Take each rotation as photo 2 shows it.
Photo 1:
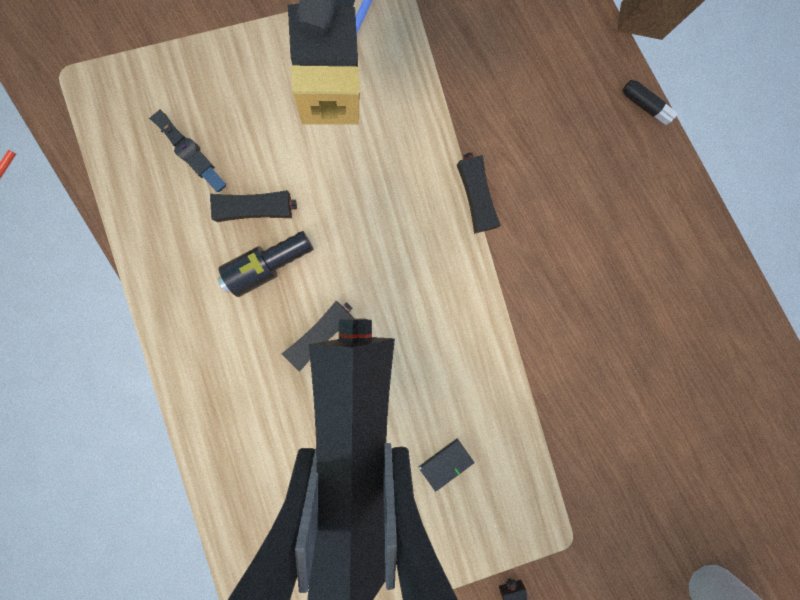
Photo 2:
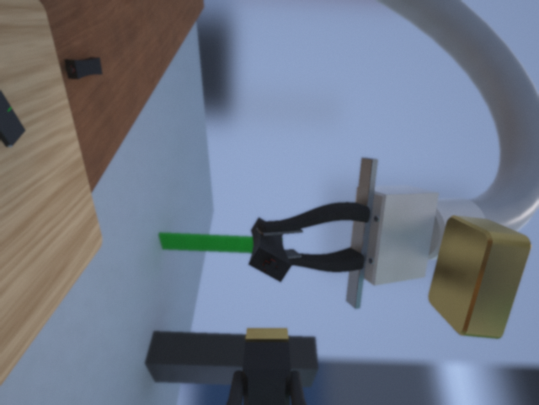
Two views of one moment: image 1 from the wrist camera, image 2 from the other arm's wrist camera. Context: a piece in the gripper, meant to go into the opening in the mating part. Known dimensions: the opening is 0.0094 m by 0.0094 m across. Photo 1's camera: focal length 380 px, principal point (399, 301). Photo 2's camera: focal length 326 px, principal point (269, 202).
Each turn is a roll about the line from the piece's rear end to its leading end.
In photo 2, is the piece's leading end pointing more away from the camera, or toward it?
Toward

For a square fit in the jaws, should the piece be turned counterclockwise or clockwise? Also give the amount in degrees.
Counterclockwise, 28.4°
